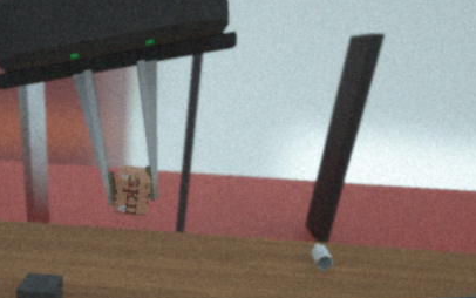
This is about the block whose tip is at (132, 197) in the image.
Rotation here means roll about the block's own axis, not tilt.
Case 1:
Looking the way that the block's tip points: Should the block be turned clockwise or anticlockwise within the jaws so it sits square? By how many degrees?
15 degrees clockwise

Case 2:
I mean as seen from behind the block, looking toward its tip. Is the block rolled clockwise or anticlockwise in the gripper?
anticlockwise

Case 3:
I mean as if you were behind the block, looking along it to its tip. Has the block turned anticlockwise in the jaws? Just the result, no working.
yes
